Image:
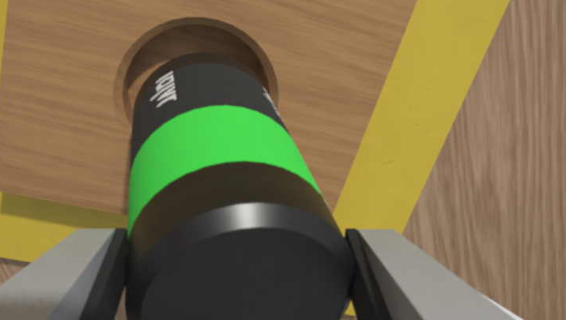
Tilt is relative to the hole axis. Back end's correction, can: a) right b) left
b
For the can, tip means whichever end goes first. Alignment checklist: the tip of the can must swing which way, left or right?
right
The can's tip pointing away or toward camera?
toward
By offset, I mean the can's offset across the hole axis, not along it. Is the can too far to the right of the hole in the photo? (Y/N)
Y
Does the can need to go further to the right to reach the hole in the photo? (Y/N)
N
